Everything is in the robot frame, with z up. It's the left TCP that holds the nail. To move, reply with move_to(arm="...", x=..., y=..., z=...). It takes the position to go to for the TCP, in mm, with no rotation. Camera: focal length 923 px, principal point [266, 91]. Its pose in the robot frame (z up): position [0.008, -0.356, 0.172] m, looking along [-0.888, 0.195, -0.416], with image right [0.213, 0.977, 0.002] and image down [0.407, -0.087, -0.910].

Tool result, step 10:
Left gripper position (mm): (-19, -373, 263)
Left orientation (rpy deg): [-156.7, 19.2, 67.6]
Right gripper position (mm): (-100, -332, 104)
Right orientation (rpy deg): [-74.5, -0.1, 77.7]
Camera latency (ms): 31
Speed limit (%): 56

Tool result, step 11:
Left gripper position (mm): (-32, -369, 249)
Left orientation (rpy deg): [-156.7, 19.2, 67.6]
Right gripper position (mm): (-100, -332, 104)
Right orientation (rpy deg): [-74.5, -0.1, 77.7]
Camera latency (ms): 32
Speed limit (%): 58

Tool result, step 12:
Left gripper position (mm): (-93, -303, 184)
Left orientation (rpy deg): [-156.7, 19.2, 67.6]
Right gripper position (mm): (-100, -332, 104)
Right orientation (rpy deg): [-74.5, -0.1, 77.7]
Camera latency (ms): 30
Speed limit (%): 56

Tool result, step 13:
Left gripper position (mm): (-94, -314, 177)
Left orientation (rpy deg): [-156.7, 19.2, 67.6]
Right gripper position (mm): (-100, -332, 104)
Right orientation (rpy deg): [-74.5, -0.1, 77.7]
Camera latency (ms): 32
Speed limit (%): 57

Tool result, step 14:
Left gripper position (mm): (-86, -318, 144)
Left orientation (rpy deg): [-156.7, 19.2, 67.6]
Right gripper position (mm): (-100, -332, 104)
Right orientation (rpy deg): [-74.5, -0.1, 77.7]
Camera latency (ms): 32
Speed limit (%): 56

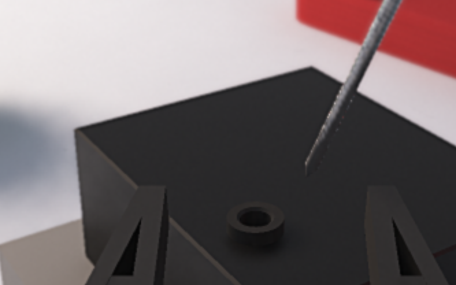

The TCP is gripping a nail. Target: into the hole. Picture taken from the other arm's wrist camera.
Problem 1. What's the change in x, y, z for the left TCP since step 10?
(-67, 55, -119)

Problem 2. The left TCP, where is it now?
(-86, -318, 144)
